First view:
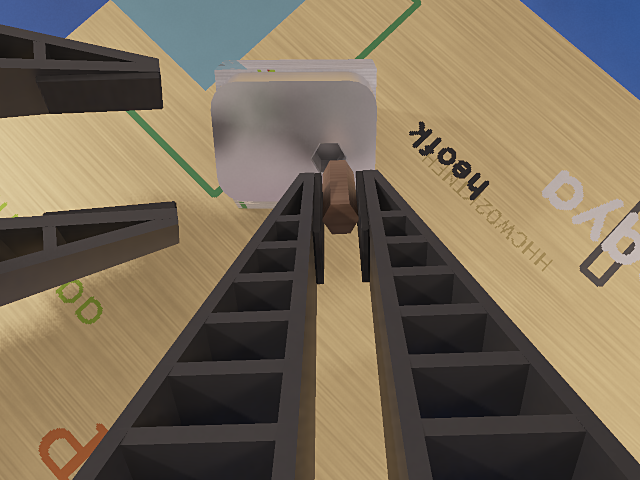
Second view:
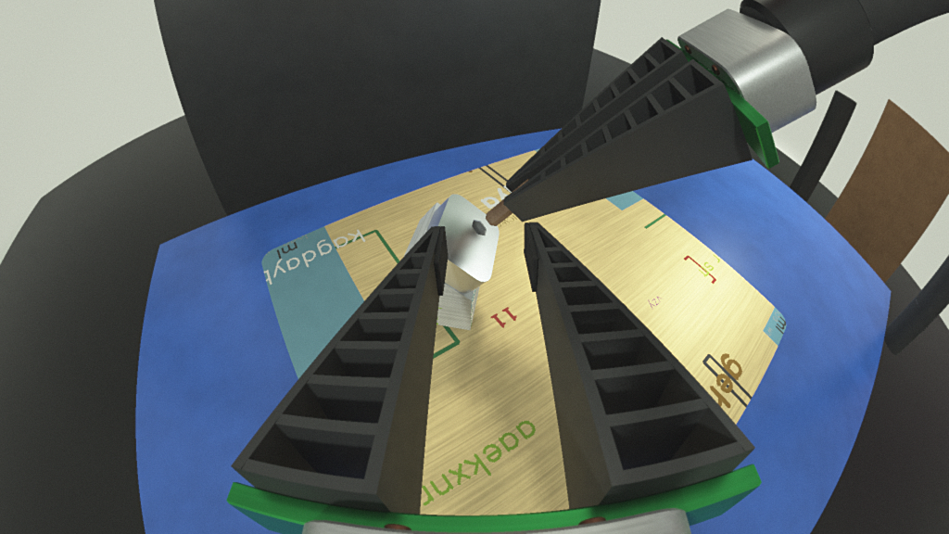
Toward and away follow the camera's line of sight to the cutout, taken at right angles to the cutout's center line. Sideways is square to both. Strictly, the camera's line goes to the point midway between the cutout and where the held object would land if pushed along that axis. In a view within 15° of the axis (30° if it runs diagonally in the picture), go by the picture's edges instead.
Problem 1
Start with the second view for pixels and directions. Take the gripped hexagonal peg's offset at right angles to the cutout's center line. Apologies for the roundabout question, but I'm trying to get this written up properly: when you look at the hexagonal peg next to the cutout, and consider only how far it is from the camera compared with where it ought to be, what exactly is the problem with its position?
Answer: It's too far from the camera
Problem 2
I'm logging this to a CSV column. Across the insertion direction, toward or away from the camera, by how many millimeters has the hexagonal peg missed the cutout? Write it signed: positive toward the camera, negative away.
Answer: -3.6
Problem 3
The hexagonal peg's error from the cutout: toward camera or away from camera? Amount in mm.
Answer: Away from camera, 3.6 mm.
